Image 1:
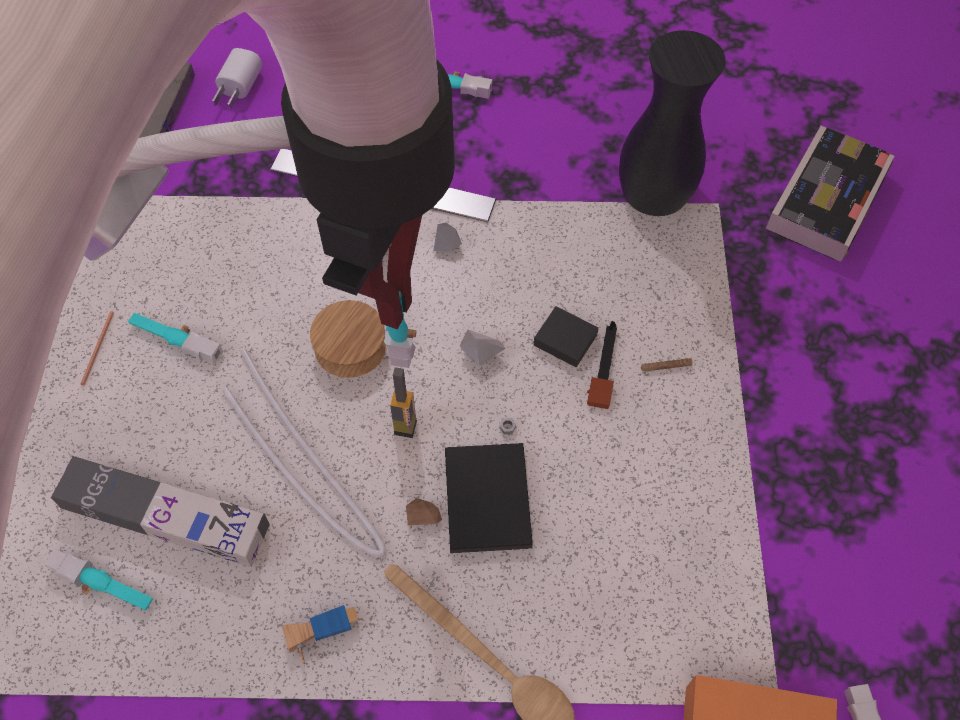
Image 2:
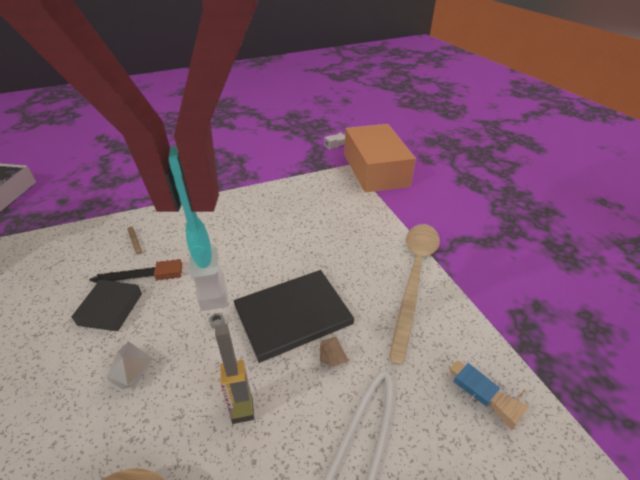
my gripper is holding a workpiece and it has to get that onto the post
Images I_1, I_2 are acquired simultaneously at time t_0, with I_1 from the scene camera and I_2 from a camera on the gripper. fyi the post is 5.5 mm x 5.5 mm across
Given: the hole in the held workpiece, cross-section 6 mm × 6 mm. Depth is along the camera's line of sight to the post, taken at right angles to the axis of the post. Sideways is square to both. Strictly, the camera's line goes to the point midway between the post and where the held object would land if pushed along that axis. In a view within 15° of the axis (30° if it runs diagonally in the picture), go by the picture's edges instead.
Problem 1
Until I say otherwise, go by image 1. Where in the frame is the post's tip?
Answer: (398, 371)
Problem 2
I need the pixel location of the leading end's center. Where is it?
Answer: (401, 358)
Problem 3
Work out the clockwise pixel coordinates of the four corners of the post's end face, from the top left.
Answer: (394, 367), (403, 368), (401, 376), (392, 375)
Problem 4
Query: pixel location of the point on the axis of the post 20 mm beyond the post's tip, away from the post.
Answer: (396, 355)
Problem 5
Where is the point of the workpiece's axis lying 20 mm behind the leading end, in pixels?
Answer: (399, 340)
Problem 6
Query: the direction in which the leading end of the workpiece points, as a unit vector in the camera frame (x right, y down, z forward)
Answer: [0.01, 0.50, 0.87]
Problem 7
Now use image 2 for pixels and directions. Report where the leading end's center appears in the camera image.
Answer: (214, 299)
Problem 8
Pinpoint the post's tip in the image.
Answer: (221, 329)
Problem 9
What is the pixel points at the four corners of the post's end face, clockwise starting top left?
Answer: (215, 325), (227, 323), (227, 333), (215, 335)
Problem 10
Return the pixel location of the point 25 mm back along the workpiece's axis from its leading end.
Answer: (202, 256)
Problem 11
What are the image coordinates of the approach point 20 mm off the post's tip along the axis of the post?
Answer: (213, 300)
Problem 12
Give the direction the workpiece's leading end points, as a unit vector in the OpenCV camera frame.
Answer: [0.00, 0.74, 0.67]
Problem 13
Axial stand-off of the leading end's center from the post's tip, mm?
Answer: 17 mm
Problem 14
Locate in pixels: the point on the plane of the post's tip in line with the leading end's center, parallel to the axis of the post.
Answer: (220, 323)
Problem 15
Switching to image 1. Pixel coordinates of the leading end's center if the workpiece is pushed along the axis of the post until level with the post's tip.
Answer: (403, 372)
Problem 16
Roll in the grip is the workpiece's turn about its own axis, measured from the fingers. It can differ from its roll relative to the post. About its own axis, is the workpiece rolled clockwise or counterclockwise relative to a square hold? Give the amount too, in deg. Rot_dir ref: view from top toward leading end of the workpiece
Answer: 12.1° counterclockwise
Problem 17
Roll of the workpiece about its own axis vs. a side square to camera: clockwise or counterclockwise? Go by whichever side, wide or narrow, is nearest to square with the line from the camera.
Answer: clockwise
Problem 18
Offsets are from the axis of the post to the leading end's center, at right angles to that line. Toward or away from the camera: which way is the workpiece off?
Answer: Toward the camera
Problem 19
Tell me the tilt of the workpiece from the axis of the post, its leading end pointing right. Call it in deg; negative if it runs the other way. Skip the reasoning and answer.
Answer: 0.5
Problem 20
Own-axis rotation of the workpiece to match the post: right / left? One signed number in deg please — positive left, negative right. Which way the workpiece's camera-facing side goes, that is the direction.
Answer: 0.7
